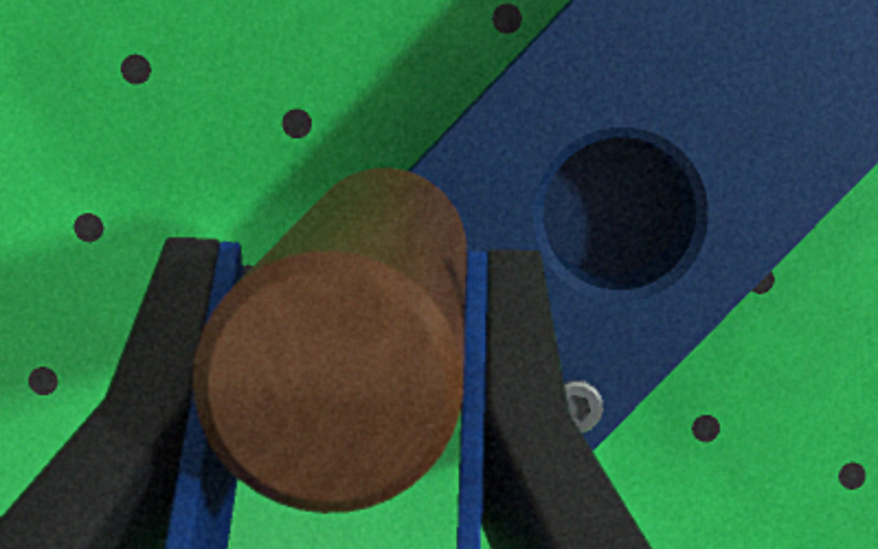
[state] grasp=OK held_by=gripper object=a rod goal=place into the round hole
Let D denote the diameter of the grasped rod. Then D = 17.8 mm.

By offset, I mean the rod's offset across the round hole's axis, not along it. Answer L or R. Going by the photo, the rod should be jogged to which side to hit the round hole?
R
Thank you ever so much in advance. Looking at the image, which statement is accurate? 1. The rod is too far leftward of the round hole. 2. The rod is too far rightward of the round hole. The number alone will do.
1
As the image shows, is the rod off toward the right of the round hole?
No
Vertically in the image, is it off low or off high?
Low
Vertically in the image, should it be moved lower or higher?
Higher
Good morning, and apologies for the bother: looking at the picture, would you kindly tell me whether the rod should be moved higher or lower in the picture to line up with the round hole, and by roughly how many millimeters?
Higher, by 2 mm
